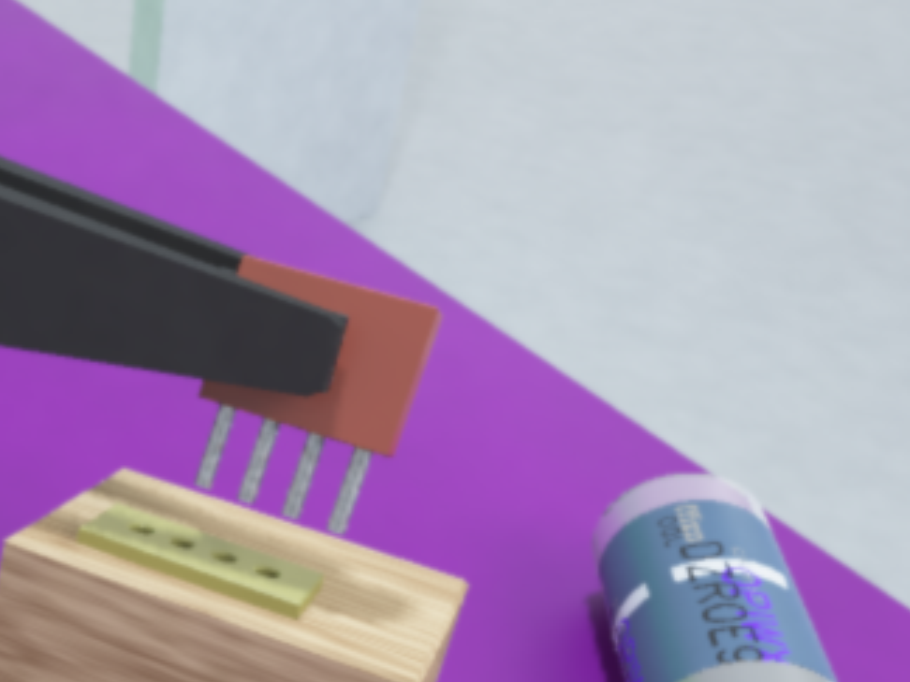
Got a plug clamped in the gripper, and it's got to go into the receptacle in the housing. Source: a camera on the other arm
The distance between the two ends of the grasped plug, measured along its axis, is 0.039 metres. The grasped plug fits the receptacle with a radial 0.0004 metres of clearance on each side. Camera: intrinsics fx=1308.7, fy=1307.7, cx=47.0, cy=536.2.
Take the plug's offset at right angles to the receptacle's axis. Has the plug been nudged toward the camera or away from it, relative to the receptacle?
Toward it
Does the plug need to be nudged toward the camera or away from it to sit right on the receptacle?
Away from it
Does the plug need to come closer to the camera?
No.
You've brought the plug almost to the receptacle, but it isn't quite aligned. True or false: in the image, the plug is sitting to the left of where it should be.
False
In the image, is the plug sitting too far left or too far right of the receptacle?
Right
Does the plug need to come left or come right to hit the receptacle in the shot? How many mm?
Left, 8.9 mm
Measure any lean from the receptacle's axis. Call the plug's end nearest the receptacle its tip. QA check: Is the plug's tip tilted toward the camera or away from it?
The tip is tilted 14.5° toward the camera.
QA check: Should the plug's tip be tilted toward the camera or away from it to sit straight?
The tip should be tilted 14.5° away from the camera.
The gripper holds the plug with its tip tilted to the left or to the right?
The tip is tilted to the left.
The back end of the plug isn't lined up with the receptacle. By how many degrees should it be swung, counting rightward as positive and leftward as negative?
-4.0°
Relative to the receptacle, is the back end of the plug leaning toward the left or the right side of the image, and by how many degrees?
Toward the right side, 4.0 degrees
